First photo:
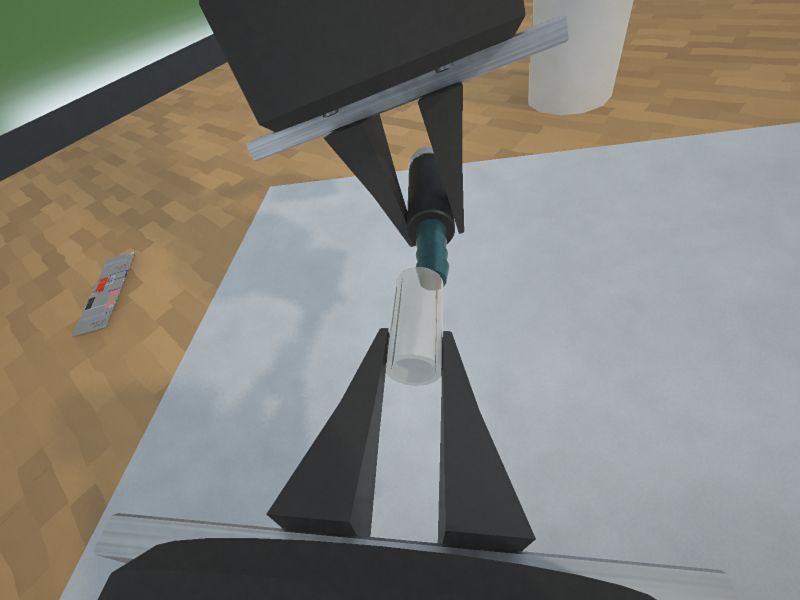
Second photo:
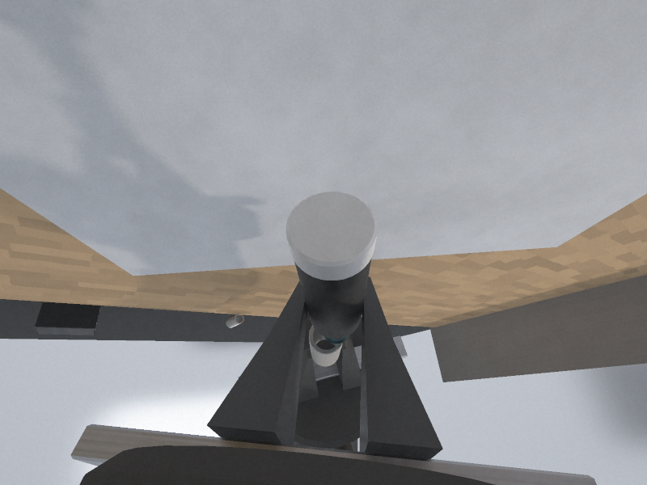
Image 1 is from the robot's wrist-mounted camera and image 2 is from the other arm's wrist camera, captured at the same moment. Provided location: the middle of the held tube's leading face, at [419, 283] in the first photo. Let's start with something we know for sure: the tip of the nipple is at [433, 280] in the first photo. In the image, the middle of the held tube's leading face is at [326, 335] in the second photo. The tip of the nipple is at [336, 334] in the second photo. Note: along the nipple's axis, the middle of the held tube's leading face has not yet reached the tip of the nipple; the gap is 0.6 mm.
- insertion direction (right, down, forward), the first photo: [0.03, -0.71, 0.70]
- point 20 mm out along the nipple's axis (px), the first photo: [435, 333]
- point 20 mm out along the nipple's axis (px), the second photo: [337, 346]
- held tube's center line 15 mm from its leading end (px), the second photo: [325, 344]
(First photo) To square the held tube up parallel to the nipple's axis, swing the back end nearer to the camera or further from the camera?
nearer
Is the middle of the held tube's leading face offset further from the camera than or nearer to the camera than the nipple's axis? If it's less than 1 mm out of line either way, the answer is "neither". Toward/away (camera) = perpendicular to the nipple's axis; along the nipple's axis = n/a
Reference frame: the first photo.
neither
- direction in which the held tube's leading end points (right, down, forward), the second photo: [0.01, -0.51, -0.86]
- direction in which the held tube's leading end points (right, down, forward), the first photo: [0.09, -0.73, 0.67]
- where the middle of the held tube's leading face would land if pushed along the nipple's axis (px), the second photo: [326, 335]
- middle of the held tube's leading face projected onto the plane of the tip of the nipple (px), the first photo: [419, 282]
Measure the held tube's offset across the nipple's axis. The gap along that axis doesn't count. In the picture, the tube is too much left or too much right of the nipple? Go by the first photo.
Too much left
